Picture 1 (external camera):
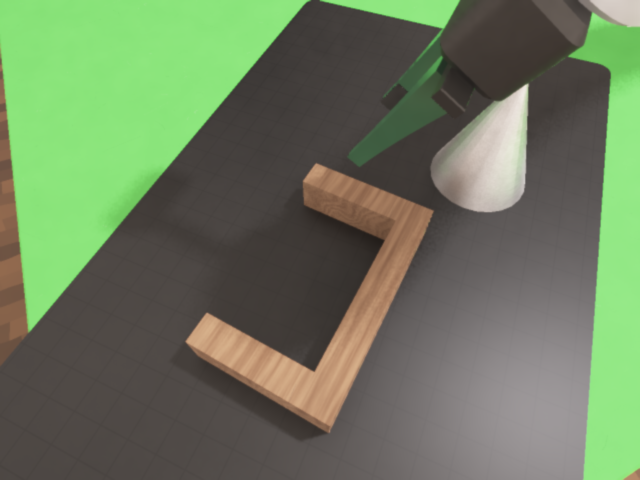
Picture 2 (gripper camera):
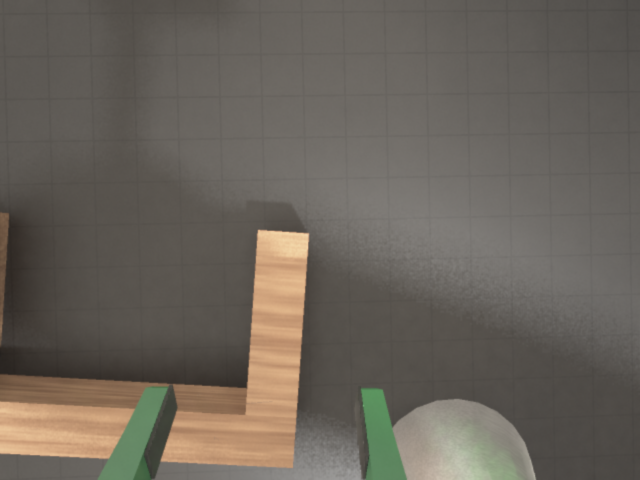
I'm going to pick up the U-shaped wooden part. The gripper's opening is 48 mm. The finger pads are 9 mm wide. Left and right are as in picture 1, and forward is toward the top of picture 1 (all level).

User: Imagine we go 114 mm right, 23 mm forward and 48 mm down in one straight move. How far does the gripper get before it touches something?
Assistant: About 78 mm
